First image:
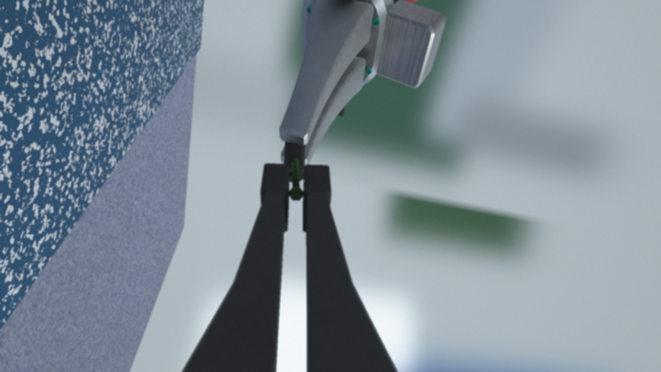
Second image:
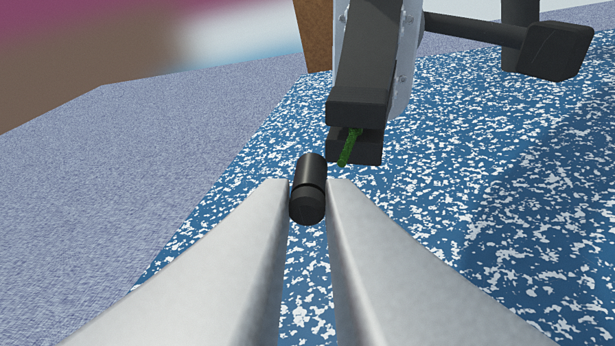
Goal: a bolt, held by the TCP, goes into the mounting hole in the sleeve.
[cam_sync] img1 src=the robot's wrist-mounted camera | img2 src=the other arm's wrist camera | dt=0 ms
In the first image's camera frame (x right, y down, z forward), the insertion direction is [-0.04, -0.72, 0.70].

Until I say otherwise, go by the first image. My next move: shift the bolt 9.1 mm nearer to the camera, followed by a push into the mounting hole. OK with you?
No. That move goes the wrong way. Swing the bolt's back end 12° further from the camera, pivoting on its tip. Shift the bolt 9.1 mm further from the camera. Then slide it straight in.
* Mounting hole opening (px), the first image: (293, 175)
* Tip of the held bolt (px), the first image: (295, 161)
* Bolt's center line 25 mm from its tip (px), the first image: (296, 195)
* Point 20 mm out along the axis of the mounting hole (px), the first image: (292, 210)
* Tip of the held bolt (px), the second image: (341, 164)
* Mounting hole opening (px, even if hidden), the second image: (312, 165)
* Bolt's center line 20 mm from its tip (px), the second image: (353, 134)
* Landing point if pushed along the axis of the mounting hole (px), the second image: (341, 165)
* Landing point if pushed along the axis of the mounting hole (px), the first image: (295, 160)

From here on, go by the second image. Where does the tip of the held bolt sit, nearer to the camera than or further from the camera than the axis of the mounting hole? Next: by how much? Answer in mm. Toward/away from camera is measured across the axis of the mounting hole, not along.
Nearer, 0.9 mm

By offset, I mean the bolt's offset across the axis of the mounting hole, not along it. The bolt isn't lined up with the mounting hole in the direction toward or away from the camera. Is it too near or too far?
Too near
